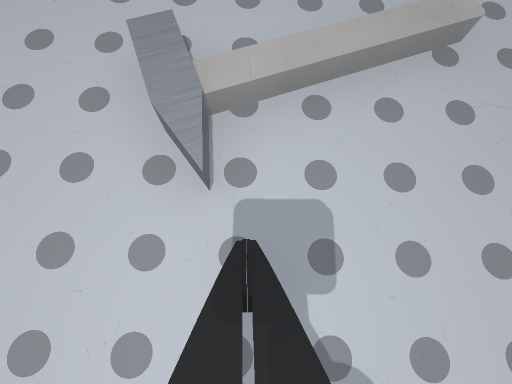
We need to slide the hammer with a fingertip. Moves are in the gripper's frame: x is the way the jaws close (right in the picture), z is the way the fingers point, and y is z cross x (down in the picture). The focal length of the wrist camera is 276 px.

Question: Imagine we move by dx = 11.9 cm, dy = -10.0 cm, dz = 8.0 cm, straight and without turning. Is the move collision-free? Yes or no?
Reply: Yes

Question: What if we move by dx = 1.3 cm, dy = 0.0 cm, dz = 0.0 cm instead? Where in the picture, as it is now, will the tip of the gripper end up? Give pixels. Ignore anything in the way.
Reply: (271, 246)

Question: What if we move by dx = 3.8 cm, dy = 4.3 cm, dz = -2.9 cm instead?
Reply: (325, 353)

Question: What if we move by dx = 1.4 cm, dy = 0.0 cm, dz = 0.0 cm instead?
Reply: (274, 246)
